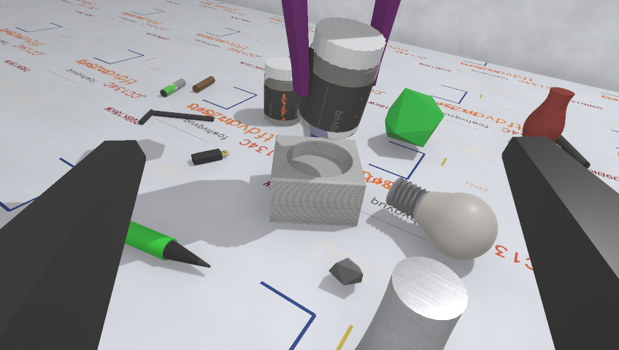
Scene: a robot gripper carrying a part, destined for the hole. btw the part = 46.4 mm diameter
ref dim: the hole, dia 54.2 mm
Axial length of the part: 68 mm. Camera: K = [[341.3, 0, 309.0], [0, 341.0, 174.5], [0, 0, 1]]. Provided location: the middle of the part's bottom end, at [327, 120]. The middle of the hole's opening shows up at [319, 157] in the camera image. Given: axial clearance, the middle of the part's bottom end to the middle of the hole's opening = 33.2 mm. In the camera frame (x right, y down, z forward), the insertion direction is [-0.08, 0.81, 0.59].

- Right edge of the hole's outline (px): [352, 161]
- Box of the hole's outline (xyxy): [286, 140, 352, 177]
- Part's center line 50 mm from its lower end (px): [343, 59]
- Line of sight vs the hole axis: 57°
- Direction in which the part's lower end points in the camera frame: [-0.18, 0.68, 0.71]
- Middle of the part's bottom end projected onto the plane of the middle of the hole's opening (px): [322, 157]
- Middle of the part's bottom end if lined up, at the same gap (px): [324, 120]
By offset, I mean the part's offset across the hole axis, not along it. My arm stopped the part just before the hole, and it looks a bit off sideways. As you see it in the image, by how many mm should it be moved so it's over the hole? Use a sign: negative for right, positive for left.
+2.6 mm
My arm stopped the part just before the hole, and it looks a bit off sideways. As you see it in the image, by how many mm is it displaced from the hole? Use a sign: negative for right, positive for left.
-2.6 mm
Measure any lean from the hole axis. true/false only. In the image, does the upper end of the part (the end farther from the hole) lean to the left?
false
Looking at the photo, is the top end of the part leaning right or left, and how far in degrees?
Right, 7°
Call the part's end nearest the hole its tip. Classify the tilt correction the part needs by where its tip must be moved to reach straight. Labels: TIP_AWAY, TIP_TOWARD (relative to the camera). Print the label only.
TIP_TOWARD
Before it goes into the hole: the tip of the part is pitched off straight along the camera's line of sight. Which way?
Away from the lens
